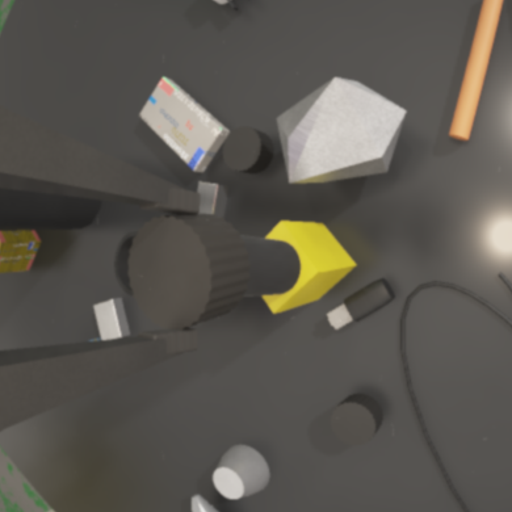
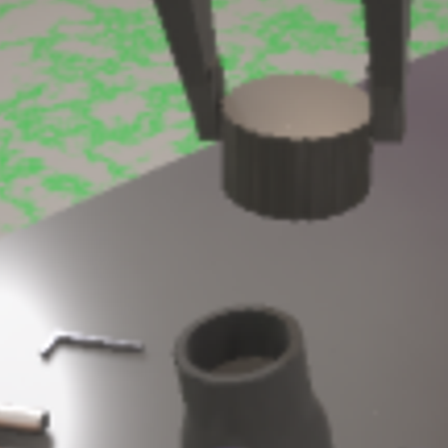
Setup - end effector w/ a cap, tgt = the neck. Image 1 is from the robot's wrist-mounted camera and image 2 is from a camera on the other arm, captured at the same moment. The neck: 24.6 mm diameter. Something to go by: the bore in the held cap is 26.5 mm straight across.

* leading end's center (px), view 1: (207, 265)
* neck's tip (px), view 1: (133, 263)
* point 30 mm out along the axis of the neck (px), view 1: (67, 261)
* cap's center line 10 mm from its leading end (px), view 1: (186, 269)
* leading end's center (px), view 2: (295, 183)
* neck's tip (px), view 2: (237, 341)
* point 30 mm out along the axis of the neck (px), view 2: (212, 202)
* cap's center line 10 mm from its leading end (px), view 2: (297, 141)
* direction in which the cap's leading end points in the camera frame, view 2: [-0.04, 0.81, 0.58]
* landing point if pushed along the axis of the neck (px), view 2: (300, 217)
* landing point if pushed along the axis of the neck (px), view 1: (224, 266)

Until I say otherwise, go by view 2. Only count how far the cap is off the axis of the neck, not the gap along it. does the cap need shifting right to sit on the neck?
no

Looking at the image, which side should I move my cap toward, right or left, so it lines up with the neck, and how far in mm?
Left, 16.1 mm

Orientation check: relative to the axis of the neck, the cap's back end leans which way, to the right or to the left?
right

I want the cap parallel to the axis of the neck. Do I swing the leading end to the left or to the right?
right

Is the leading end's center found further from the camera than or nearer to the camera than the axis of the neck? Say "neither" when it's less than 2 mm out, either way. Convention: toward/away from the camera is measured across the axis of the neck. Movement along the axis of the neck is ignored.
further

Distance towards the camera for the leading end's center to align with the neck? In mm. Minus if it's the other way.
40.9

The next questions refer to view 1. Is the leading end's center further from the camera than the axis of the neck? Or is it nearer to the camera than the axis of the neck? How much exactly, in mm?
43.9 mm nearer

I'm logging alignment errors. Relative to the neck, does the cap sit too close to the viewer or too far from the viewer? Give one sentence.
It sits too close to the viewer.
